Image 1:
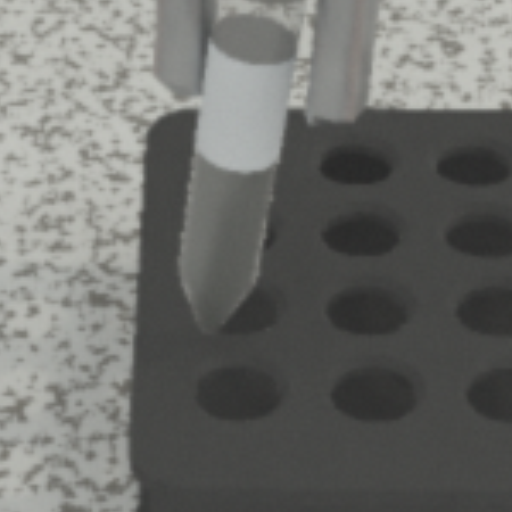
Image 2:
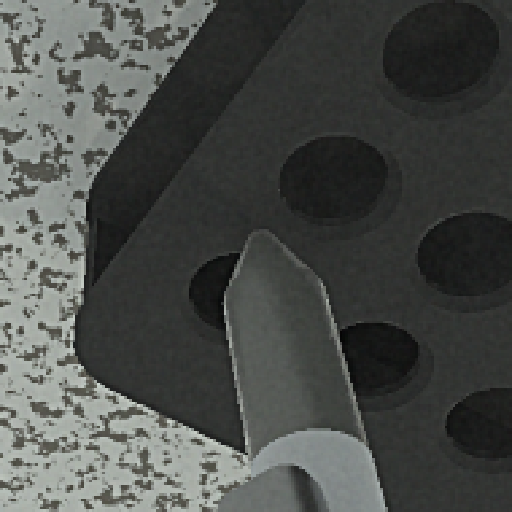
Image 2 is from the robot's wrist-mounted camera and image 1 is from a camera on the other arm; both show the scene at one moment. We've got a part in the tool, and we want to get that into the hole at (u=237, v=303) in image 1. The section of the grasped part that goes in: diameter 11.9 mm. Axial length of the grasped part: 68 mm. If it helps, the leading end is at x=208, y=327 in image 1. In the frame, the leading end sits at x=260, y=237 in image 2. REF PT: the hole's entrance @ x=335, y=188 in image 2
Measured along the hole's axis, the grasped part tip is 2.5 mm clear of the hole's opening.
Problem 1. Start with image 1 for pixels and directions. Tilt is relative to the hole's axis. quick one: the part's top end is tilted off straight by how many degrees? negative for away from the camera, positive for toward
+3°
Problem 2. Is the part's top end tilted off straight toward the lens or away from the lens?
Toward the lens, 3 degrees.
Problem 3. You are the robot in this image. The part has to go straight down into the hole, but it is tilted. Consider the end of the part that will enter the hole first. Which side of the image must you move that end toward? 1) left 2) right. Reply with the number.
2
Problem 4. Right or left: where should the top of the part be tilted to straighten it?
left
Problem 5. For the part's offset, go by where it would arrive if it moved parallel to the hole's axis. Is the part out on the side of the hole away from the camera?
No
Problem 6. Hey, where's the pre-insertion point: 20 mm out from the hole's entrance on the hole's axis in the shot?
x=239, y=195
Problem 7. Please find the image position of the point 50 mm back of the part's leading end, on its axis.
x=254, y=42
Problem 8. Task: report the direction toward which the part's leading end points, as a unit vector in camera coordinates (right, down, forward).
[-0.12, 0.61, 0.78]
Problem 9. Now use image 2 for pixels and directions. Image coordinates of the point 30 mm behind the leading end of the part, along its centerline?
x=304, y=438
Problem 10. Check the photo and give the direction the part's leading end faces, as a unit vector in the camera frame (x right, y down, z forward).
[0.01, -0.56, 0.83]
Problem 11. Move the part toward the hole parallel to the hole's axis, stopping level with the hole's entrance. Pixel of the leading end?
x=259, y=226
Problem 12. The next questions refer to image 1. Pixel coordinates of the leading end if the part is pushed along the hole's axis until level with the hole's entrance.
x=208, y=340
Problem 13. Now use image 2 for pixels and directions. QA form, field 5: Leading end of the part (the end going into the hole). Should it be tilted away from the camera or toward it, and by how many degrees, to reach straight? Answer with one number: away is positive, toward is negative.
7°
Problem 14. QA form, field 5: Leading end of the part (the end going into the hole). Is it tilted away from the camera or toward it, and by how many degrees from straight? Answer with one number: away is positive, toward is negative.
-7°
